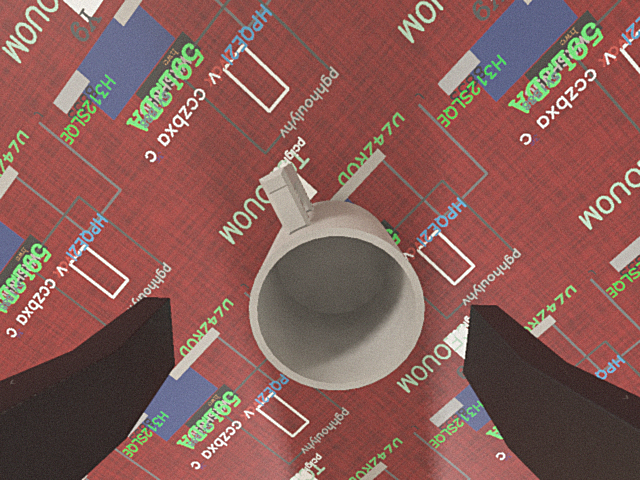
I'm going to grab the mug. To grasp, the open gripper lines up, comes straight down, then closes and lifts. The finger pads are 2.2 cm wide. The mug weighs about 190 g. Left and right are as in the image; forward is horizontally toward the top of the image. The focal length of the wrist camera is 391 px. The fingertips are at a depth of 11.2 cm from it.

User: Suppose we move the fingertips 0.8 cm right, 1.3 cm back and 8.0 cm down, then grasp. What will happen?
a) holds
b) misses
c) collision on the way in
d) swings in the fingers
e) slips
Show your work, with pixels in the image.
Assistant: Open fingertips: [252, 281] and [423, 285]
Their height above the table: 5.6 cm
Way in: clear.
The fingers overlap it by 2.4 cm from their tips.
Width at the pads: 7.6 cm
Once gripped, the pads press on it head-on.
Weight: about 190 g
Center of mass: [329, 268], 0.3 cm horizontally from the middle of where it's gripped
The pads can hold that.
Answer: a

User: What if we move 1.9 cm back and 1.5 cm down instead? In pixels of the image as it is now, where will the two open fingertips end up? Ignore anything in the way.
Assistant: [194, 365] and [445, 371]

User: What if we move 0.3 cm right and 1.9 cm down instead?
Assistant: [204, 305] and [456, 311]
